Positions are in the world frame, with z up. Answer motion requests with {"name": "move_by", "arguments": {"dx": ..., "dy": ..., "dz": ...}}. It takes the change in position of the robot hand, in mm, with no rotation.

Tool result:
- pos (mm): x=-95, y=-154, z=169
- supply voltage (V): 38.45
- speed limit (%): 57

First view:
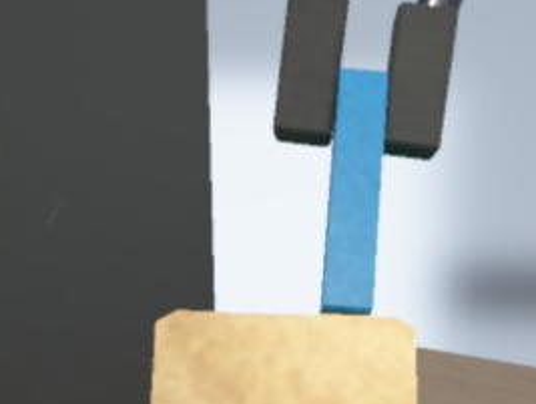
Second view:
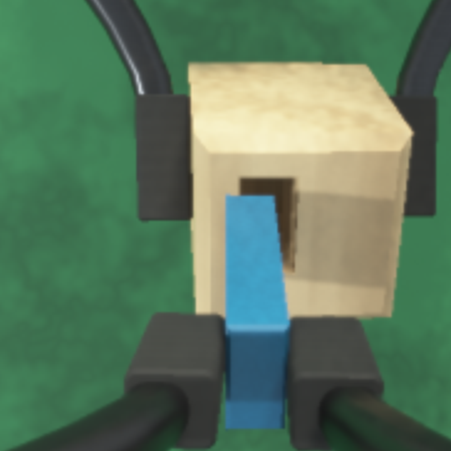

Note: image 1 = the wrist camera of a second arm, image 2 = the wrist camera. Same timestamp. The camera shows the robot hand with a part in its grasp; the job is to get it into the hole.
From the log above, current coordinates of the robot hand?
x=-95, y=-154, z=169
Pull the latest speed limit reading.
57%
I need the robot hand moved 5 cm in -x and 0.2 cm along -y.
{"name": "move_by", "arguments": {"dx": -50, "dy": -2, "dz": 0}}
